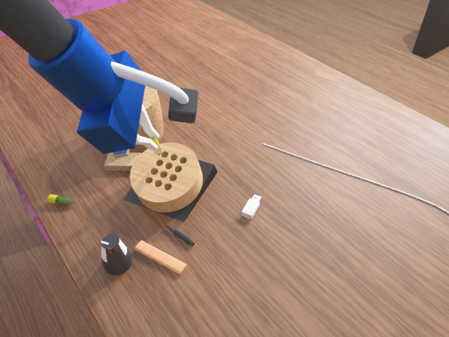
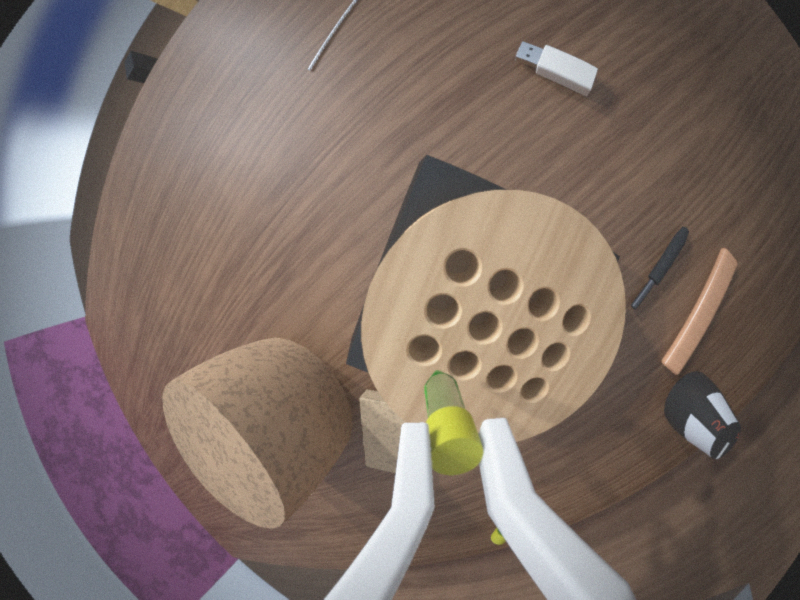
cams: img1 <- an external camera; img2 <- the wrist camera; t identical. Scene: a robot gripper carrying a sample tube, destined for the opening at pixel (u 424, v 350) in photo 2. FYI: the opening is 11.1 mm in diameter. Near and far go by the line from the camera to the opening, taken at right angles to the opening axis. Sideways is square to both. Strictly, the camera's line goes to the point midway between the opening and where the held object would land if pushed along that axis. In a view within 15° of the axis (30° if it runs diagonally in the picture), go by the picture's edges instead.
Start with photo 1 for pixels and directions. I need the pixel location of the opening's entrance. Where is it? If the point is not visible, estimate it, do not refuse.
(164, 154)
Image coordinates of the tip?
(159, 154)
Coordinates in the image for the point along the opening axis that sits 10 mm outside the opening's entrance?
(162, 150)
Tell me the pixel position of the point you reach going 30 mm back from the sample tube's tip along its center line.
(154, 143)
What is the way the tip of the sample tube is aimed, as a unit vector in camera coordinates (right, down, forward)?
[0.09, 0.47, 0.88]
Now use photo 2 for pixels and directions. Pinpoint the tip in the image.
(437, 373)
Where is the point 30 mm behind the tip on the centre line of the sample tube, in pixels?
(450, 431)
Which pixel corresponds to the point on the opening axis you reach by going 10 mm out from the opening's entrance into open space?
(423, 364)
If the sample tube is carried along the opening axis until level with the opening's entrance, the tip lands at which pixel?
(436, 363)
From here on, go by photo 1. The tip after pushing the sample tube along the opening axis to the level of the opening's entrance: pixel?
(160, 157)
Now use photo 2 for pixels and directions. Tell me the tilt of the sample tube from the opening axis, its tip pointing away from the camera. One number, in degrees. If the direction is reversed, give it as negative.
1
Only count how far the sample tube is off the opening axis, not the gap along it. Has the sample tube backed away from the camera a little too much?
Yes
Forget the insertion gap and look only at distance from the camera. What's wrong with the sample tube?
Too far from the camera.
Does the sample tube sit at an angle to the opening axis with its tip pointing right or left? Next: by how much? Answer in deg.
Left, 5 degrees
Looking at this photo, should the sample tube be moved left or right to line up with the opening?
It should be moved left.
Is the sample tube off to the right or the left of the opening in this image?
The right
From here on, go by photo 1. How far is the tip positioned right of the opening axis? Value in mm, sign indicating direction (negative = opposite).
-6.7
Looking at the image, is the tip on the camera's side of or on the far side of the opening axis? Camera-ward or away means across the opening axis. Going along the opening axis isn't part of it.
Camera's side
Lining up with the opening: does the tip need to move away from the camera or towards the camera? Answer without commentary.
Away
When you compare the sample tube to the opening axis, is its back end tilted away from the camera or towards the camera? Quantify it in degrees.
Towards, 5 degrees
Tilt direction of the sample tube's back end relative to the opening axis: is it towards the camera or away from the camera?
Towards
